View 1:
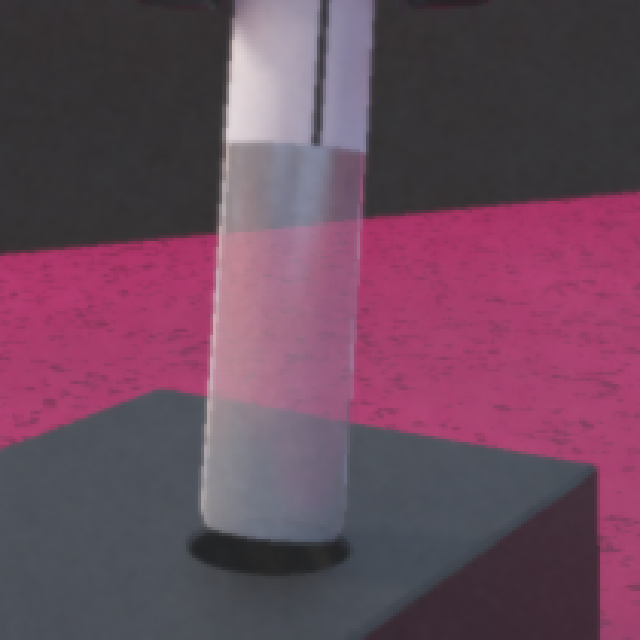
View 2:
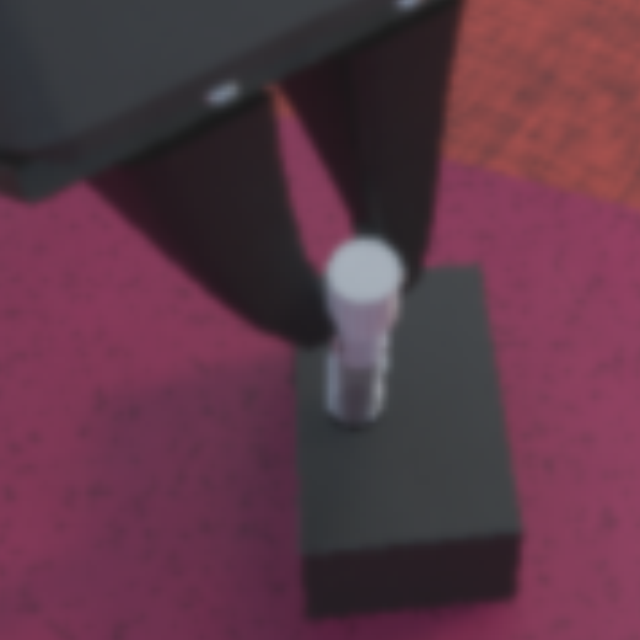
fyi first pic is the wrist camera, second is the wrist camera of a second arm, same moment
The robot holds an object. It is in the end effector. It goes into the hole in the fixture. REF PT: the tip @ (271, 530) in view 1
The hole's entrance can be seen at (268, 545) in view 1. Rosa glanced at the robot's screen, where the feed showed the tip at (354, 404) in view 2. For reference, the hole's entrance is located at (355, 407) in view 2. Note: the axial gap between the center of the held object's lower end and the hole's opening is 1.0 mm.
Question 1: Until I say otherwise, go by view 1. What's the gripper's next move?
Swing the object's back end 3.8° to the left and 10.9° nearer to the camera, pivoting on its tip. Then push it straight in.
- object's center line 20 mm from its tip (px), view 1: (290, 215)
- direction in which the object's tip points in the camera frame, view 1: [-0.08, 0.98, -0.19]
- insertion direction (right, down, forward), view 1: [0.00, 1.00, -0.01]
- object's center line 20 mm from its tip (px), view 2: (358, 355)
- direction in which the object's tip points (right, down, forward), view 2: [-0.13, 0.61, 0.78]
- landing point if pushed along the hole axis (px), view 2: (354, 407)
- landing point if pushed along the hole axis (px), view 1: (271, 546)
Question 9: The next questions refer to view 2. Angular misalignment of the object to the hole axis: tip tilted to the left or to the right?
left
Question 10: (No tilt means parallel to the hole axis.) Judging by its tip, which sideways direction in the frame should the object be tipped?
Right
